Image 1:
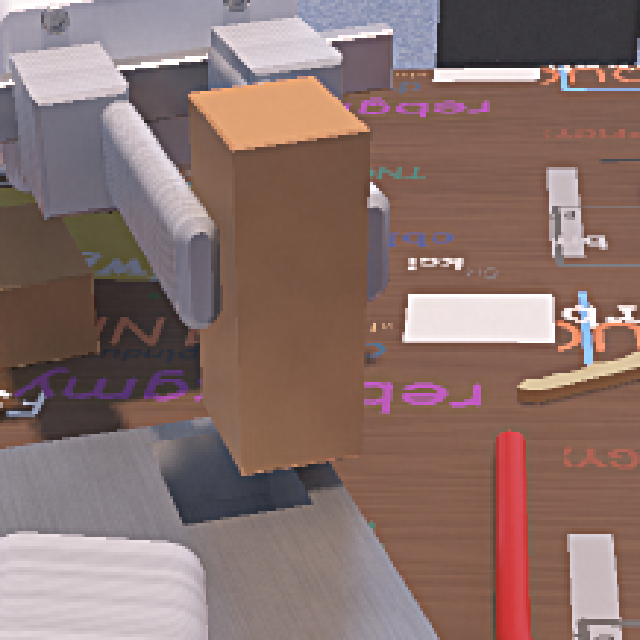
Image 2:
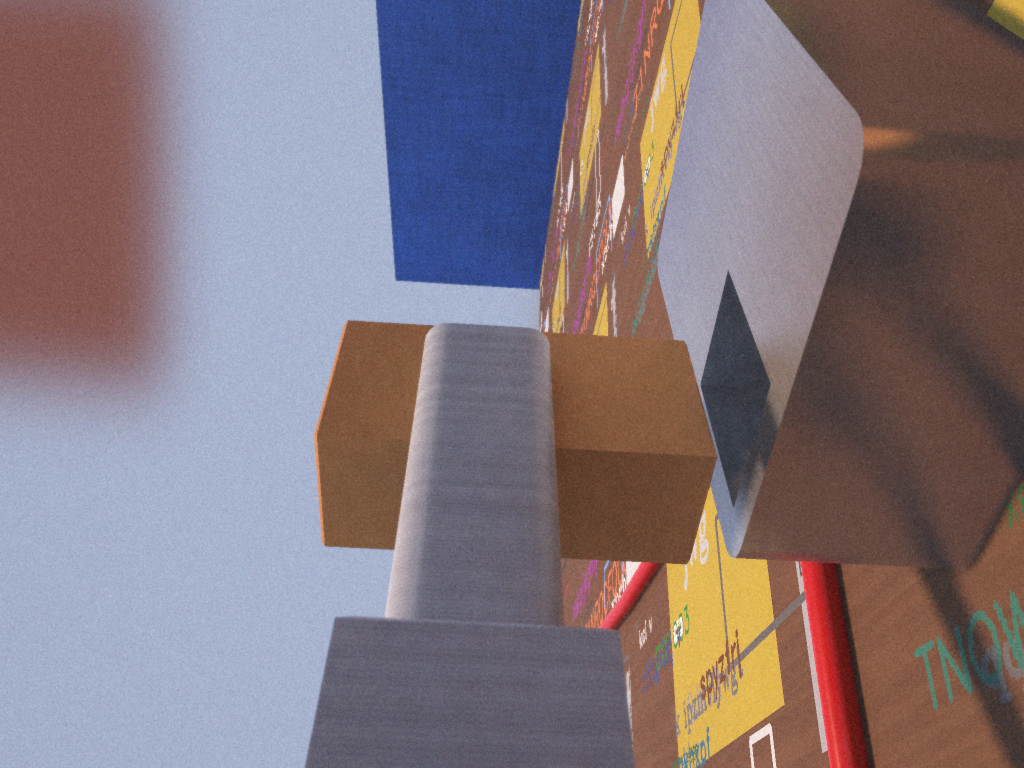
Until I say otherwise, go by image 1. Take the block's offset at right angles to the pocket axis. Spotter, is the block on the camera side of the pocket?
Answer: No
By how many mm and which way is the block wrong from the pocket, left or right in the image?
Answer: 8 mm right
